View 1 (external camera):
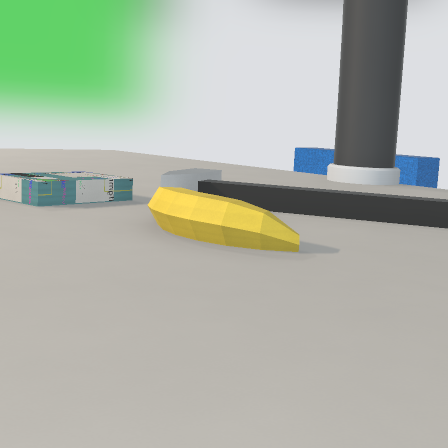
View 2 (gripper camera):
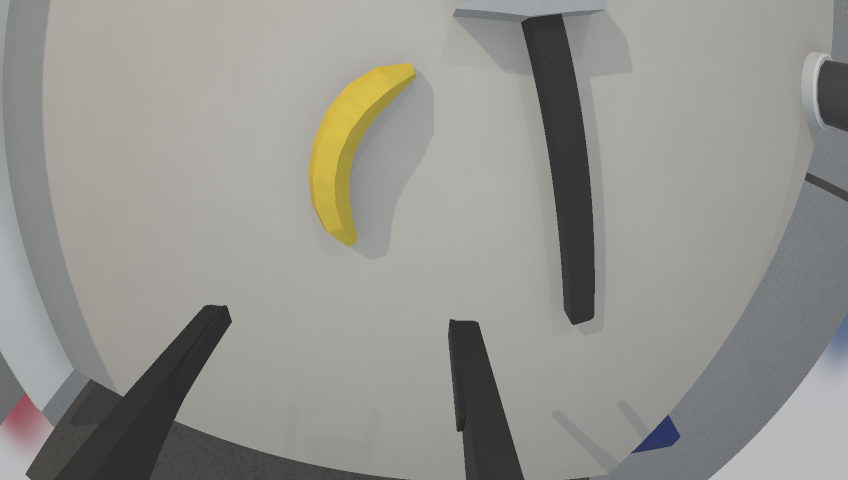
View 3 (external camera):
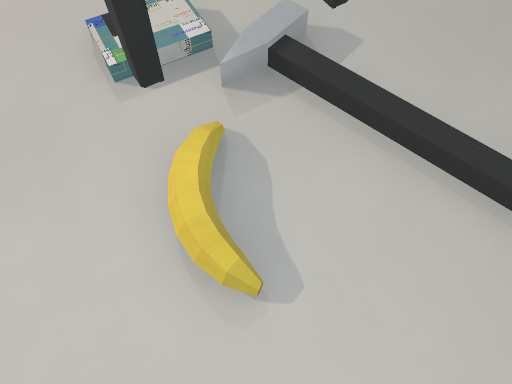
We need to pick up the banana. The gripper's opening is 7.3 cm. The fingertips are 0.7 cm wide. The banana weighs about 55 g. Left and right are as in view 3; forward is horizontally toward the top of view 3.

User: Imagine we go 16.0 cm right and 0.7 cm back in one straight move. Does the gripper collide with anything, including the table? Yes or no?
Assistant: No
